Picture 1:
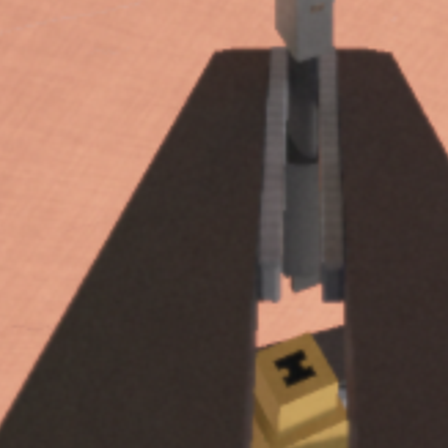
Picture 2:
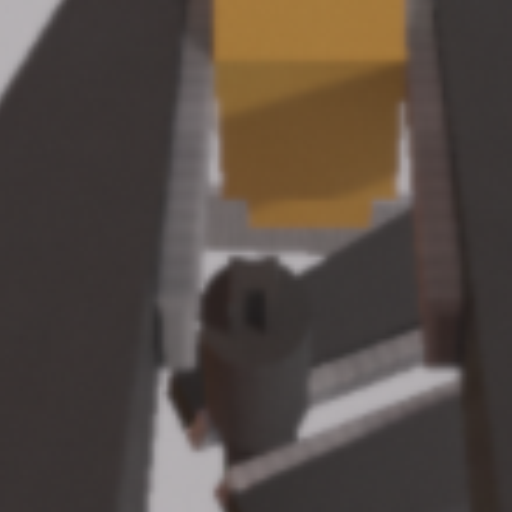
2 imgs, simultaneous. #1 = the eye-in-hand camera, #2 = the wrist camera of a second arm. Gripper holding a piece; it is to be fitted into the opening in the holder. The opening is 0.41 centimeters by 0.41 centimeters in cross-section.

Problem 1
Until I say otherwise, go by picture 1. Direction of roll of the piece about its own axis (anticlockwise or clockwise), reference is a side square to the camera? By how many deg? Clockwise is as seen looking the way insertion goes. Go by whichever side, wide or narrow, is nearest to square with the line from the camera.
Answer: anticlockwise, 25°
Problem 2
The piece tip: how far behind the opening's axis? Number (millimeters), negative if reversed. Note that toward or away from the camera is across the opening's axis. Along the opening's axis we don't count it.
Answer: 4.5
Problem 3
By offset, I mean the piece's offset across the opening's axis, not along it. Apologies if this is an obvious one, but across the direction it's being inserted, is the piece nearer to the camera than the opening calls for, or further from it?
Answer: further
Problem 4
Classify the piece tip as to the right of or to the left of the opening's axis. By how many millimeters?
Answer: 0.0 mm
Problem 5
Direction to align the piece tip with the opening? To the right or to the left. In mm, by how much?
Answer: 0.0 mm
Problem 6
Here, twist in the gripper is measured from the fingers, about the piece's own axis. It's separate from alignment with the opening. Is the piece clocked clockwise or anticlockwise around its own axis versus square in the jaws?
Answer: anticlockwise
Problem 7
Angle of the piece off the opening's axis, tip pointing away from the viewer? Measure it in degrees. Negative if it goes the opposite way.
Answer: 1
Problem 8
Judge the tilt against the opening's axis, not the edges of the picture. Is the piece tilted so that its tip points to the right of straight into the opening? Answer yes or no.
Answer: yes
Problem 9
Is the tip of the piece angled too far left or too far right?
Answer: Too far right
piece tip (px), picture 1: (301, 278)
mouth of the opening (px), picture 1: (294, 368)
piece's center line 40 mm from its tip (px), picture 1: (303, 38)
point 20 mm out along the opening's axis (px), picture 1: (301, 266)
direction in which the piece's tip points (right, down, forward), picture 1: [-0.02, 0.79, 0.61]
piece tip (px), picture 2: (253, 279)
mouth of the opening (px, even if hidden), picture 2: (309, 171)
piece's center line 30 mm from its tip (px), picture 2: (259, 427)
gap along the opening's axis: 11.7 mm
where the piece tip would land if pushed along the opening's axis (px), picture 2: (250, 202)
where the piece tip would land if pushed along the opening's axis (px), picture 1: (297, 336)
